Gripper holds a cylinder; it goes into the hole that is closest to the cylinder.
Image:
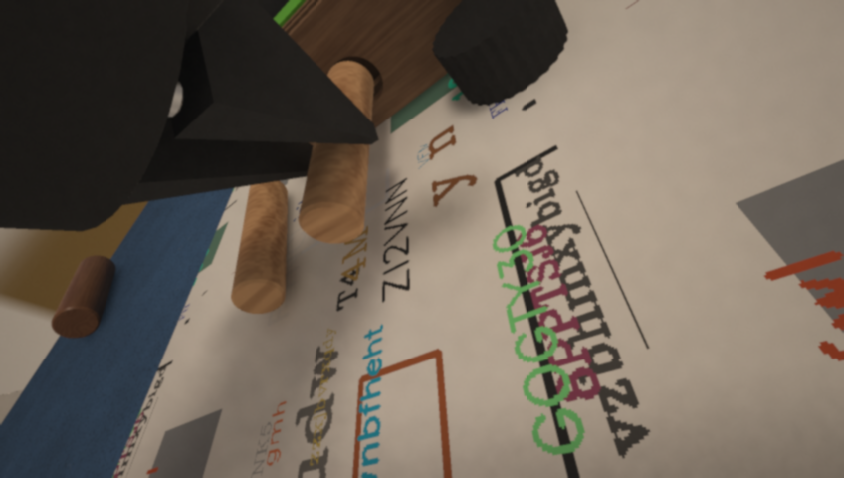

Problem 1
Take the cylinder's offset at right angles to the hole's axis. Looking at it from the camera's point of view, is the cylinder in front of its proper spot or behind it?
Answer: front

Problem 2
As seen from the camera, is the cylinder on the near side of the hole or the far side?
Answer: near

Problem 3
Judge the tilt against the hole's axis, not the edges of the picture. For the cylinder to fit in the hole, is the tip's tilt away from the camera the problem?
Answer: No

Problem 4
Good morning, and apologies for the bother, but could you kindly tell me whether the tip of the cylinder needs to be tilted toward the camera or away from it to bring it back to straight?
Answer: Away

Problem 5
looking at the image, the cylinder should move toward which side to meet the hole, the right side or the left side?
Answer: the right side
